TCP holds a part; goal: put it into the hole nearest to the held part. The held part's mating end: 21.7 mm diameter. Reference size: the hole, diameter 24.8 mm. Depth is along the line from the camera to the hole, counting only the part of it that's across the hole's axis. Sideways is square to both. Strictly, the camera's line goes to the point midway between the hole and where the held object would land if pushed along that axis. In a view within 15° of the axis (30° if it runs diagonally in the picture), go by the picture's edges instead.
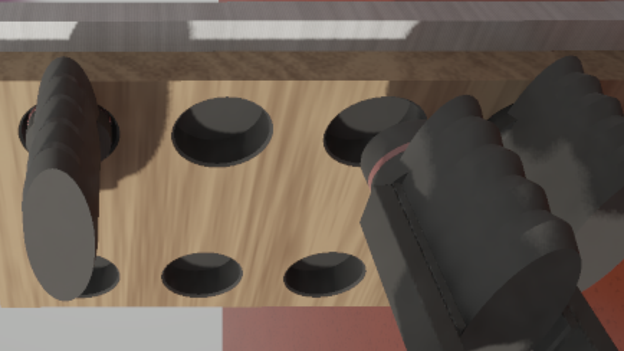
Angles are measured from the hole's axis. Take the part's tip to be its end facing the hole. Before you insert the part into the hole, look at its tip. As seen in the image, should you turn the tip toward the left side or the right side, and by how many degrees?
The right side, 2 degrees
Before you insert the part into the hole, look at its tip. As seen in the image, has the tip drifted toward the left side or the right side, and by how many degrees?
The left side, 2 degrees
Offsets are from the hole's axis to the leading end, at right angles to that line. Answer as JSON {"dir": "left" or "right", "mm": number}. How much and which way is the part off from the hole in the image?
{"dir": "right", "mm": 4.9}
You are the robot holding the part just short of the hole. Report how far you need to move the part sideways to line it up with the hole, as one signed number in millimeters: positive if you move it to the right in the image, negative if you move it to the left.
-4.9 mm
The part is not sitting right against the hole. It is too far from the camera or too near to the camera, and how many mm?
Too near to the camera, by 9.8 mm.
